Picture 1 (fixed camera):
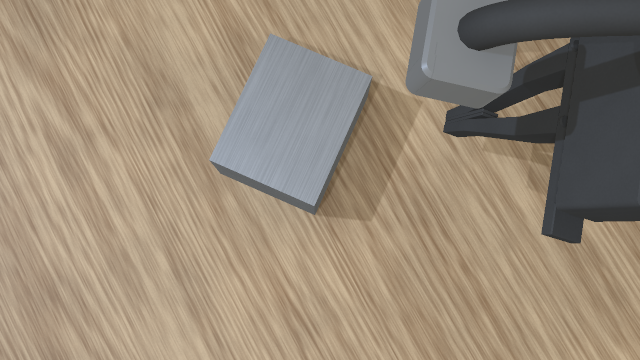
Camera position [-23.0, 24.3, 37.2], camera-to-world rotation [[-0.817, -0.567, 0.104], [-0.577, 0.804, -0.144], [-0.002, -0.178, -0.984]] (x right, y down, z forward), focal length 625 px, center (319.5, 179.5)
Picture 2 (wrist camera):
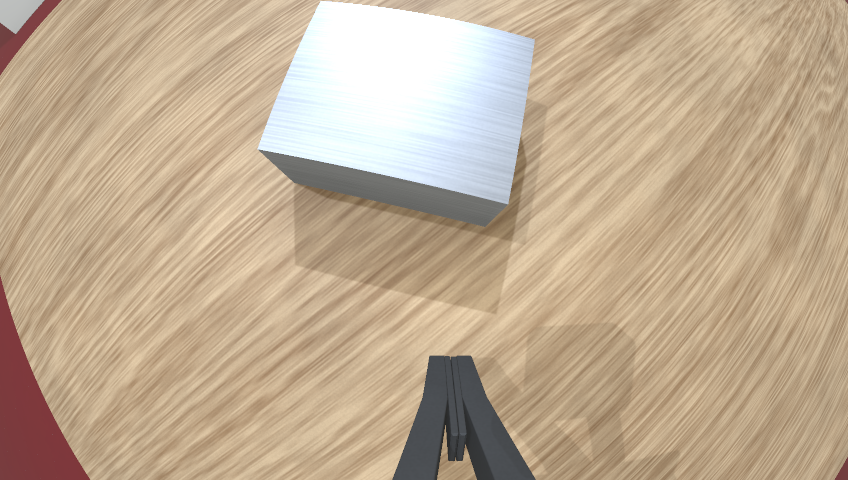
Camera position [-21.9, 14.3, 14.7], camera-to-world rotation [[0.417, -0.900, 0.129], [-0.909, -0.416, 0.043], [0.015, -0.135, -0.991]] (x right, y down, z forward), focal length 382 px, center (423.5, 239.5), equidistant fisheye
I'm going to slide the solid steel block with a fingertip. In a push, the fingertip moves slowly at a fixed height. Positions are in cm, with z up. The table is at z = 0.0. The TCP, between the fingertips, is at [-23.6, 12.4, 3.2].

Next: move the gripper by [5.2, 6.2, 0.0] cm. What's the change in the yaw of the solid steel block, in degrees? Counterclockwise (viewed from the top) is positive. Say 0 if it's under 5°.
-20

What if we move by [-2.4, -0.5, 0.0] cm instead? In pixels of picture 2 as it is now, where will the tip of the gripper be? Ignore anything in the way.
[430, 440]

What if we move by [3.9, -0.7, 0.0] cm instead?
[520, 262]

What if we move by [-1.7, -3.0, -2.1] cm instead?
[497, 427]

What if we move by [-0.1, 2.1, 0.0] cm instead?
[383, 344]
